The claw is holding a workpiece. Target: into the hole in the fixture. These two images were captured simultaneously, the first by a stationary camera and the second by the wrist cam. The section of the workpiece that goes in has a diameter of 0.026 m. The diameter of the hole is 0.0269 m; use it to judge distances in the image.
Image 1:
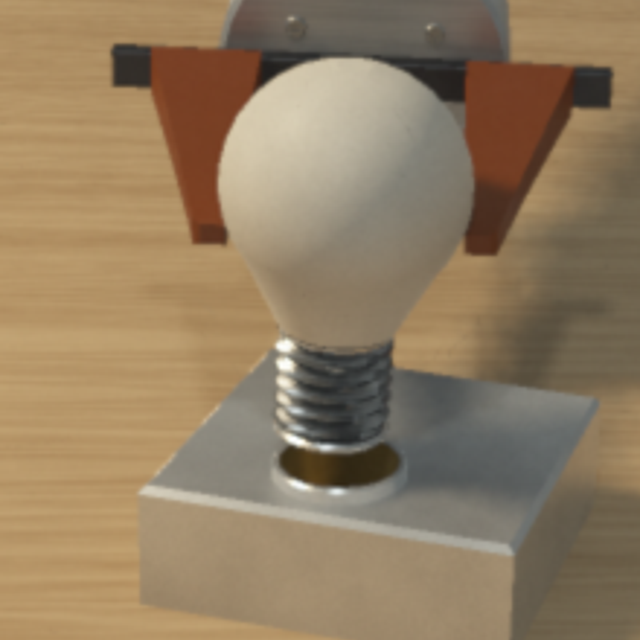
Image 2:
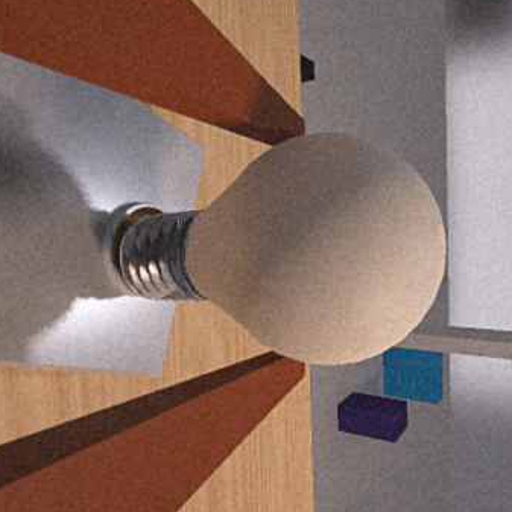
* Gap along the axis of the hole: 5.4 mm
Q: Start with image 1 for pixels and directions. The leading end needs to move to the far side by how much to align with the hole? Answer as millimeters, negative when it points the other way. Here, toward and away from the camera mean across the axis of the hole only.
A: -4.3
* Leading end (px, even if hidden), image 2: (152, 257)
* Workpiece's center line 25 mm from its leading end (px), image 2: (217, 254)
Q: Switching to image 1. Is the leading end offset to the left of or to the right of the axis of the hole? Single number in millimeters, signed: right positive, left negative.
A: -2.2
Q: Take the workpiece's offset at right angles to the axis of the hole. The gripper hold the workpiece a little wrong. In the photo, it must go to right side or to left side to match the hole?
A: Right side
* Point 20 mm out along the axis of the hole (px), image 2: (198, 249)
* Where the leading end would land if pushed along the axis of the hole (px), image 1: (329, 451)
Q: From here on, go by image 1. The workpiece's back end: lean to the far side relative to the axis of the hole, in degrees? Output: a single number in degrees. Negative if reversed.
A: -1
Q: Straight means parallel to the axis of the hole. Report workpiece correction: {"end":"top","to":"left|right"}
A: {"end":"top","to":"left"}
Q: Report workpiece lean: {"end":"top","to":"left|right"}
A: {"end":"top","to":"right"}
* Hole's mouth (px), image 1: (339, 460)
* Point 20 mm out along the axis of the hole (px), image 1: (341, 378)
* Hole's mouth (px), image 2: (150, 249)
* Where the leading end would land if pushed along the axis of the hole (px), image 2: (139, 257)
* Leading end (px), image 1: (330, 429)
